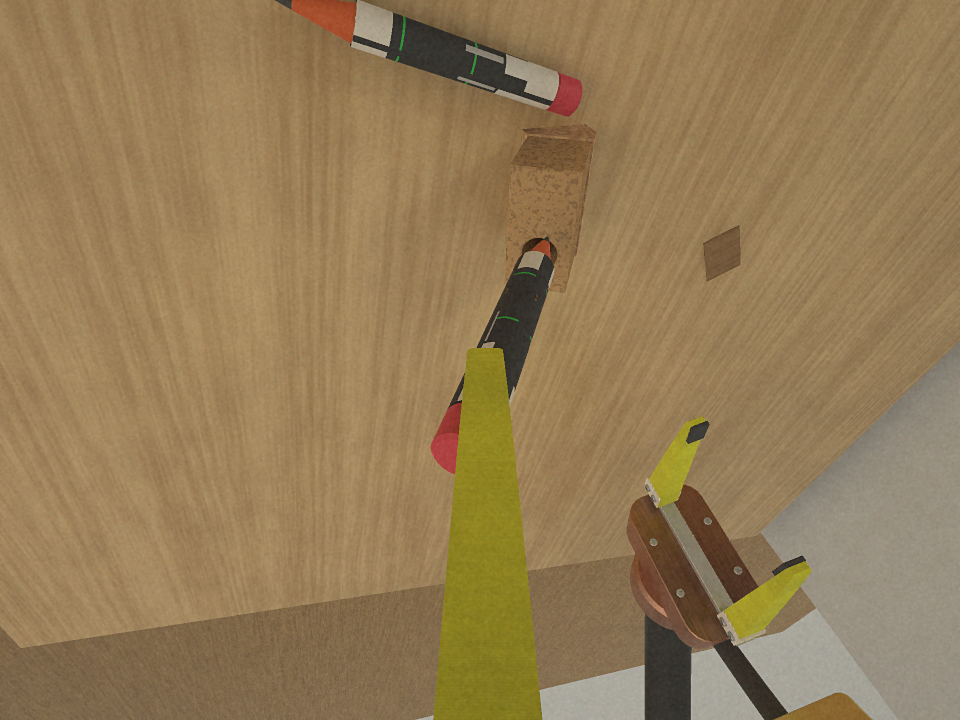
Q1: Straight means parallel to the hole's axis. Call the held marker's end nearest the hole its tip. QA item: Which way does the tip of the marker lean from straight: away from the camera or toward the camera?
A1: The tip leans 3° away from the camera.
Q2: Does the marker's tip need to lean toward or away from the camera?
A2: It needs to lean toward the camera.
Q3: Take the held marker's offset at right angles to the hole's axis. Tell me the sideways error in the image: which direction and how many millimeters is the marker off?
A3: Right, 0.9 mm
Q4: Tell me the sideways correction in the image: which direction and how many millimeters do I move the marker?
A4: Left, 0.9 mm
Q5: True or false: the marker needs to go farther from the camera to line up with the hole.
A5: True
